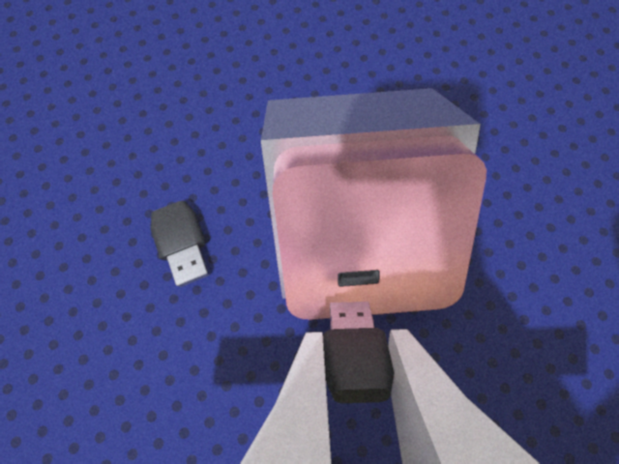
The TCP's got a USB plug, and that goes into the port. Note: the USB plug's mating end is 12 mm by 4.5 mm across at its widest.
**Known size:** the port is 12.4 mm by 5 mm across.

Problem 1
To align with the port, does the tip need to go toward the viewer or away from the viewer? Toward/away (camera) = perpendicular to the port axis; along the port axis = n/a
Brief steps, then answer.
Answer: Tip at (349, 306), port at (358, 278)
Gap along the axis ≈ 7.4 mm
Pushed straight in, it lands at (346, 291)
Its miss has a component of 10.1 px away from the viewer
Scale that way ≈ 2.36 px/mm
Offset = 10.1 / 2.36 = 4.3 mm
So: Toward
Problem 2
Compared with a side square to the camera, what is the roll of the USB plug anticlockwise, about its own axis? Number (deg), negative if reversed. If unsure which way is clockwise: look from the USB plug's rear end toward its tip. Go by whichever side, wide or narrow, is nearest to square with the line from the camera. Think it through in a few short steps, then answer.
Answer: Across its tip, its midline runs from (329, 307) to (368, 306)
Square to the camera, that would run from (330, 309) to (368, 304)
So it's rolled about 8° clockwise
So: -8
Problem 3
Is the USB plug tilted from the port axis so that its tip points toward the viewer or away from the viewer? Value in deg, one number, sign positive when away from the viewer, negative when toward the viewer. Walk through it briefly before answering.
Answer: If it were straight, the USB plug would be seen about 44° from end-on
It's seen about 44° from end-on
Its rear end leans 44 - 44 = 0°
So: 0
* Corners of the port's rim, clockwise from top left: (339, 273), (378, 270), (377, 282), (339, 285)
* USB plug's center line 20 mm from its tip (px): (356, 359)
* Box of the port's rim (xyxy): [339, 270, 378, 285]
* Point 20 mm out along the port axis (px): (369, 324)
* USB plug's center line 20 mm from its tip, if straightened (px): (359, 359)
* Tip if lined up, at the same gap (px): (362, 293)
